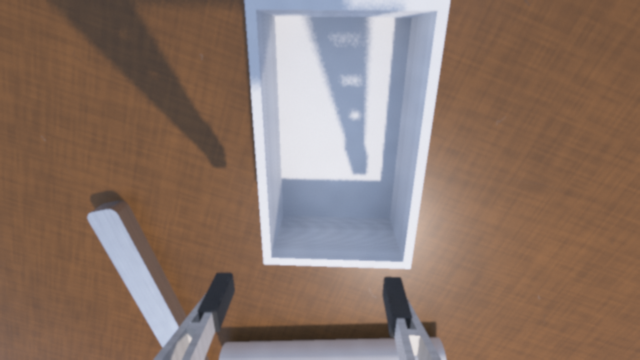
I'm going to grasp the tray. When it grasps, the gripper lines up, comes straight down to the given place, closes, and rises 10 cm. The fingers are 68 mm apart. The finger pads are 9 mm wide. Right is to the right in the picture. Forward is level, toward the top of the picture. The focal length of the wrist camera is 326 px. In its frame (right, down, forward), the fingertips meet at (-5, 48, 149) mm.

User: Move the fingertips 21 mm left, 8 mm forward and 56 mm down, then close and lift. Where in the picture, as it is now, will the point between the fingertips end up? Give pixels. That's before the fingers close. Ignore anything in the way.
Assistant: (280, 209)

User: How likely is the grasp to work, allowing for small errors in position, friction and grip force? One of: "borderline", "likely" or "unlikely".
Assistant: borderline

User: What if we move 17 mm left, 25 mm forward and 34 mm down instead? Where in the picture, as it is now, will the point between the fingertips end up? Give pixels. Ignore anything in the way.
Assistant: (279, 200)
